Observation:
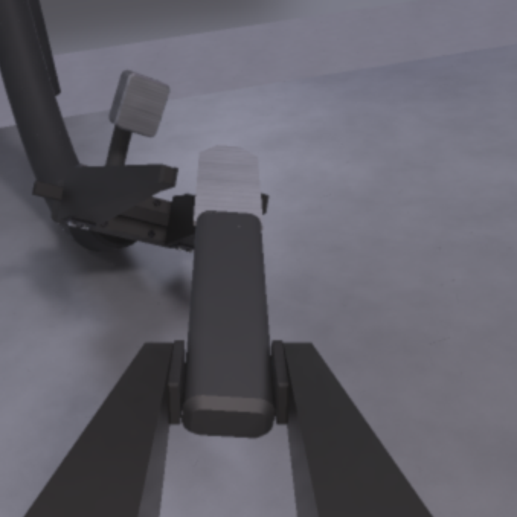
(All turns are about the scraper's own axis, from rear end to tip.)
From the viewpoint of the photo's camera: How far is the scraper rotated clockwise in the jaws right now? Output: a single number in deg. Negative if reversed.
5
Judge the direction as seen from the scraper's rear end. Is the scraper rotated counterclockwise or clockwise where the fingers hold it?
clockwise
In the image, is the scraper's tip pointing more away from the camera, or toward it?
away
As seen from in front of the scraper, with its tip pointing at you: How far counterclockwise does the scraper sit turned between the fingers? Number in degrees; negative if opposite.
5
